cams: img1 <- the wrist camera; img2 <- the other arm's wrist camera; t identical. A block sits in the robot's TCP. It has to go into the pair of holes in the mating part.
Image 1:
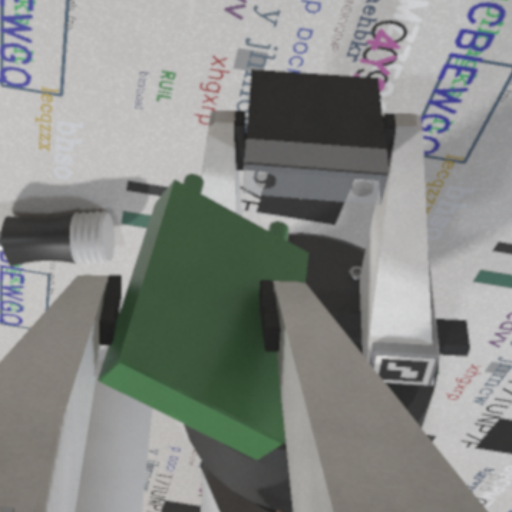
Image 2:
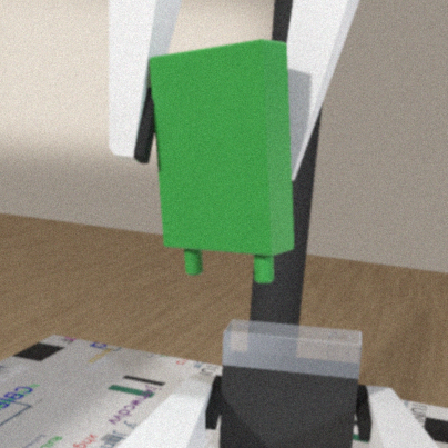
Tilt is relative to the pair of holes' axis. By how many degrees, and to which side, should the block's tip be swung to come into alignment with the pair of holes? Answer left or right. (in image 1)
6 degrees, left
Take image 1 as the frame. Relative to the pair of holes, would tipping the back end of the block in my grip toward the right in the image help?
Yes
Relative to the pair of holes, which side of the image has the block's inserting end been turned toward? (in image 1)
Right
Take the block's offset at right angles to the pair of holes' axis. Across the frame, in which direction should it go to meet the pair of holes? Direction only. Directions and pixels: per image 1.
right
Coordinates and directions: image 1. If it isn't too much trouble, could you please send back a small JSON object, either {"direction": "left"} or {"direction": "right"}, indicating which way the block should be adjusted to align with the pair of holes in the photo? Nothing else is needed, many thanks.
{"direction": "right"}
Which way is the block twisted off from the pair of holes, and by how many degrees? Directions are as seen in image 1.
Clockwise, 28°
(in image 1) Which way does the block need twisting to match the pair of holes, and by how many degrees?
Counterclockwise, 28°
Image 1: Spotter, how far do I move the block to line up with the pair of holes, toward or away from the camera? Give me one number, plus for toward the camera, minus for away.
-4 mm
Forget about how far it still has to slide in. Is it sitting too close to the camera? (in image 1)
Yes
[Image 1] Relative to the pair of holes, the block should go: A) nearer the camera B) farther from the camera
B
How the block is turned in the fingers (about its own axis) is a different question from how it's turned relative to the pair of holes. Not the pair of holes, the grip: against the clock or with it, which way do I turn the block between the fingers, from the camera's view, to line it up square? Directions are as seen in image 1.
against
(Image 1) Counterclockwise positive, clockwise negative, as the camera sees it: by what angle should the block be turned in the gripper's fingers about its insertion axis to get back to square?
28°
